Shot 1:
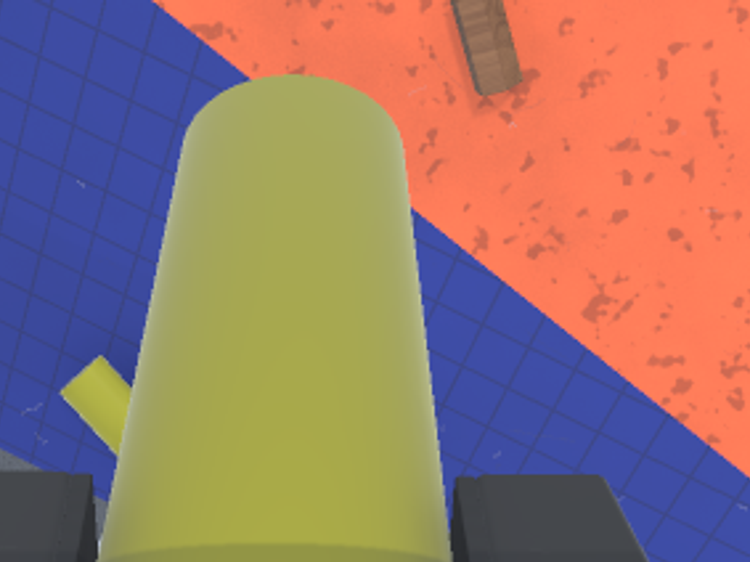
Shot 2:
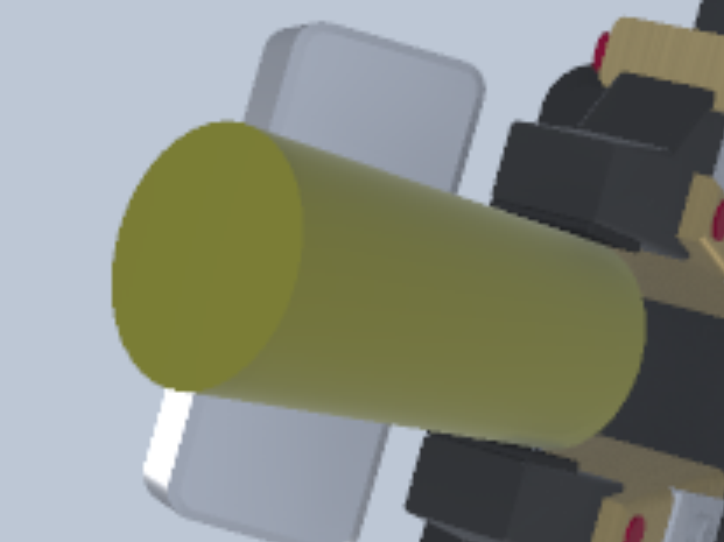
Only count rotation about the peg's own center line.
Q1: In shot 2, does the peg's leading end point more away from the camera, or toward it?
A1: toward
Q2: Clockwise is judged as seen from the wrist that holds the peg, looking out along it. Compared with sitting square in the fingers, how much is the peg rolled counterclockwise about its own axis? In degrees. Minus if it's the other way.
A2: 0
